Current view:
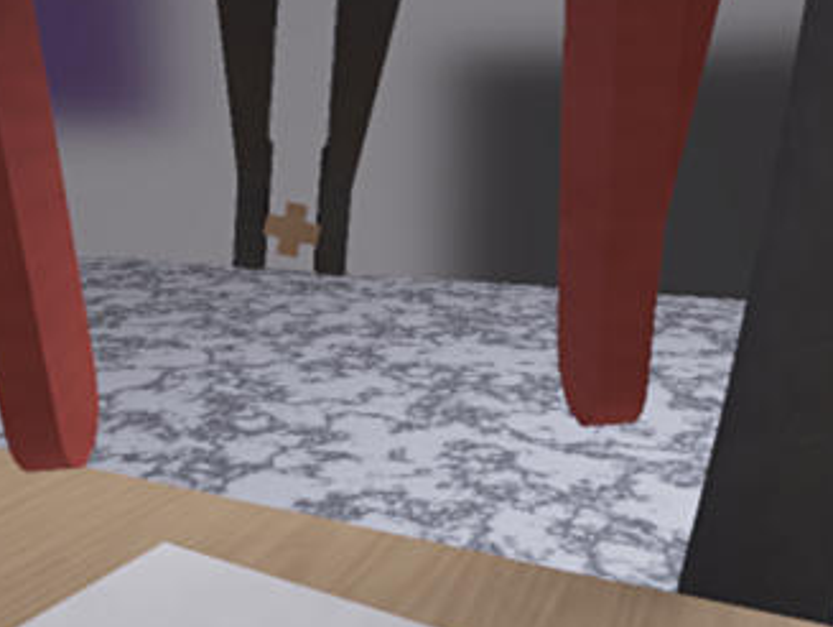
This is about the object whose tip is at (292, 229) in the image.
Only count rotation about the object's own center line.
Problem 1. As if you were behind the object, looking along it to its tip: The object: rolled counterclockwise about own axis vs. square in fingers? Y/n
yes
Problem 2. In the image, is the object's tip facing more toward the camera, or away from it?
toward
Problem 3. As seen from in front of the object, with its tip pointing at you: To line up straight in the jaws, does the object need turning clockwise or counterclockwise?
counterclockwise
